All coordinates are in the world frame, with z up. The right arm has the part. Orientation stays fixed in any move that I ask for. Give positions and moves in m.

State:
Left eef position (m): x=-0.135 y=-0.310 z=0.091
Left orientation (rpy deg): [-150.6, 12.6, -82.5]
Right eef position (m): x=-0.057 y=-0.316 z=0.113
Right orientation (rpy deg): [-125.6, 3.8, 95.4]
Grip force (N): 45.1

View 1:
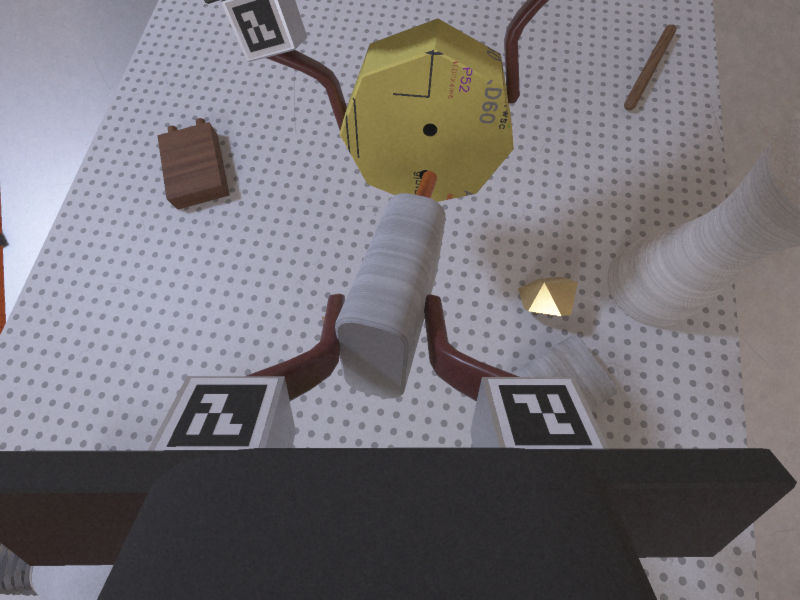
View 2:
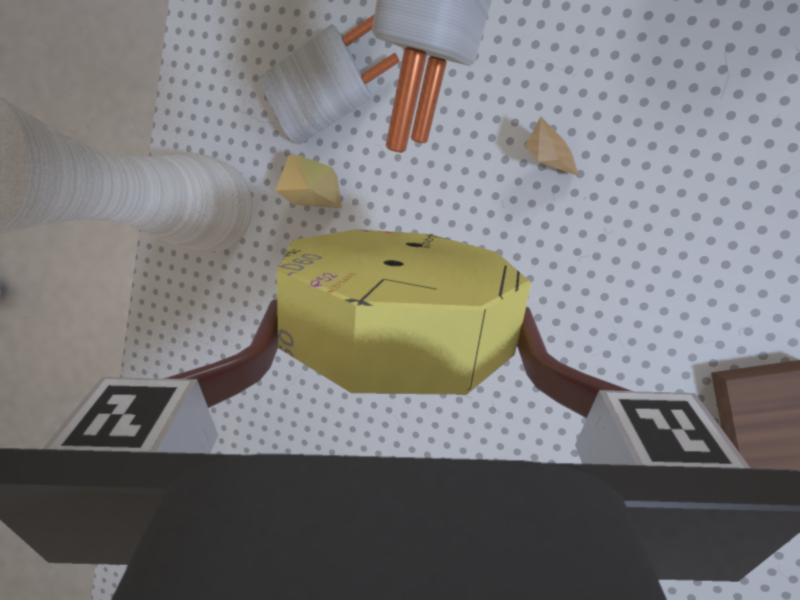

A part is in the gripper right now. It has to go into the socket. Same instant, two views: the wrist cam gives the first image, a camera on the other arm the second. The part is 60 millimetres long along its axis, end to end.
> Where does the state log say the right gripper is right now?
x=-0.057 y=-0.316 z=0.113
